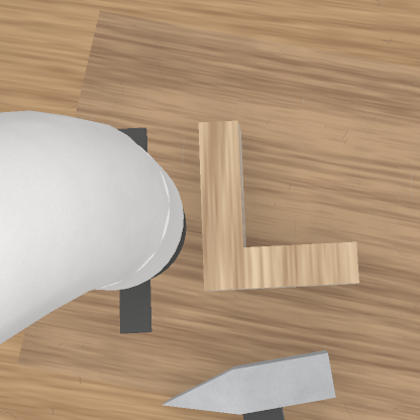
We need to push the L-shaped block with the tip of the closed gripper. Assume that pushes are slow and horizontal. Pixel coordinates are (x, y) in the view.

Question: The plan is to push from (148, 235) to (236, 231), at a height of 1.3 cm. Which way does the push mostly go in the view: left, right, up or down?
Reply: right

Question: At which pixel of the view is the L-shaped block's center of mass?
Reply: (254, 230)

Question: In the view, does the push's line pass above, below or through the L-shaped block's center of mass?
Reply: Through it

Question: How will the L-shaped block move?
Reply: It slides along with almost no turn.
